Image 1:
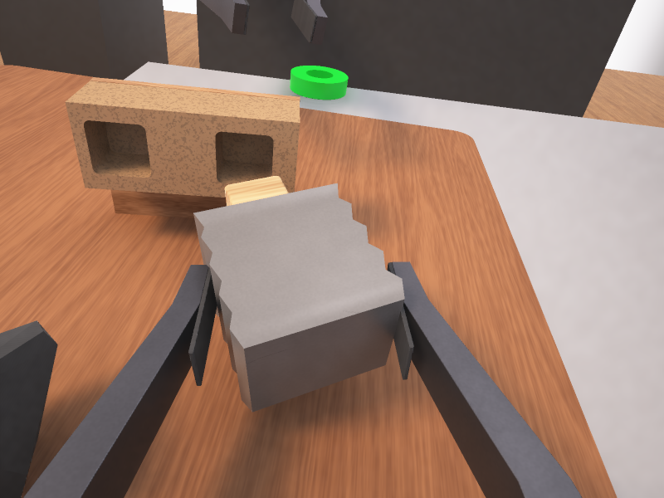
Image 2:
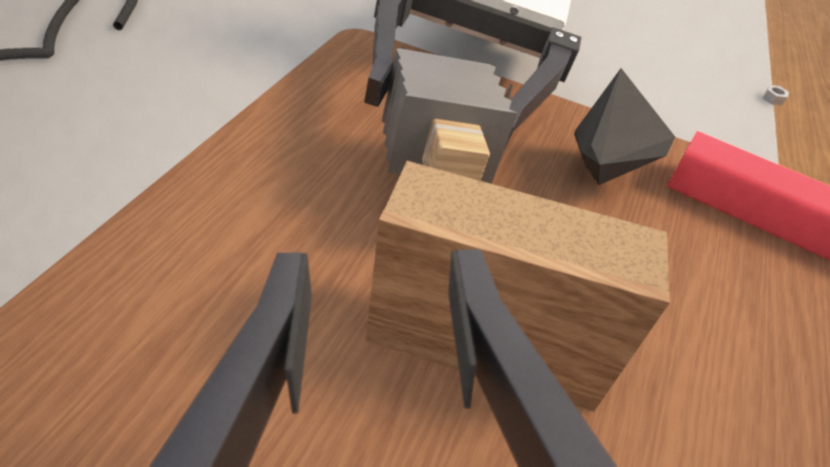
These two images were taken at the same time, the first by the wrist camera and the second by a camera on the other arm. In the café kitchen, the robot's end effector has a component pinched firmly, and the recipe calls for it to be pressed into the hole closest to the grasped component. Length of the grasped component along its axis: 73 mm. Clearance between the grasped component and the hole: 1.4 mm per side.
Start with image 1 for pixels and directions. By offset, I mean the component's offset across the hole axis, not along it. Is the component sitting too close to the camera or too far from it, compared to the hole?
Too far
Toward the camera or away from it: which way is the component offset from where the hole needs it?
Away
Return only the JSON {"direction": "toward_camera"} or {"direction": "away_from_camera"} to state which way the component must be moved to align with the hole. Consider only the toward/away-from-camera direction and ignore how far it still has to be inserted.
{"direction": "toward_camera"}
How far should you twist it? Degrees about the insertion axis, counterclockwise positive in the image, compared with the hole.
-5
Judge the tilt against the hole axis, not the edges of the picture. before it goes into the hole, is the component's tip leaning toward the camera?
yes
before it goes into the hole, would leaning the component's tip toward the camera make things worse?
yes
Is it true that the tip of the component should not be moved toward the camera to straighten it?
Yes
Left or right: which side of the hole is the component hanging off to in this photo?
right
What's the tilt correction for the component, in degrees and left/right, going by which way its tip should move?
21° right
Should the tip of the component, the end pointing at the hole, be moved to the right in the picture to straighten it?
Yes
